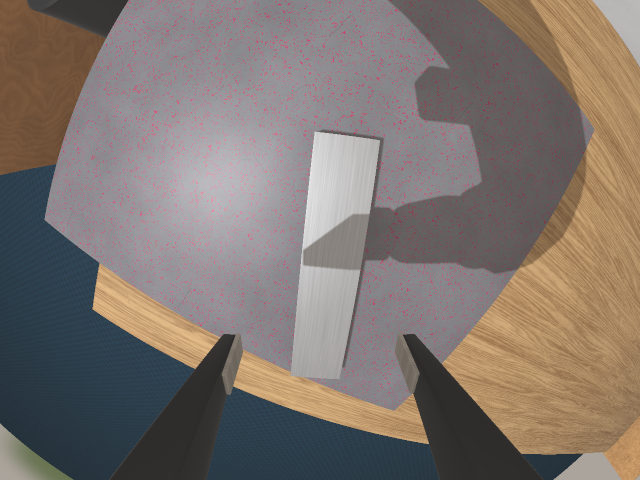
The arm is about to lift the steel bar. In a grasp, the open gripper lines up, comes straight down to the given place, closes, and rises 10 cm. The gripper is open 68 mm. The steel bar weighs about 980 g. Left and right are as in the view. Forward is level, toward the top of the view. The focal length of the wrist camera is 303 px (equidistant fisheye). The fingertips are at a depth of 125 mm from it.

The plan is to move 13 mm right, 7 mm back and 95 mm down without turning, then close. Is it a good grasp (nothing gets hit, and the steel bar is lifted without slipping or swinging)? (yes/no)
yes

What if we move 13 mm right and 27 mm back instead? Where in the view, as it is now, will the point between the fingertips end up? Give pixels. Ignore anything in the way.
(346, 387)

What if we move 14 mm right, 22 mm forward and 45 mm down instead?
(343, 259)
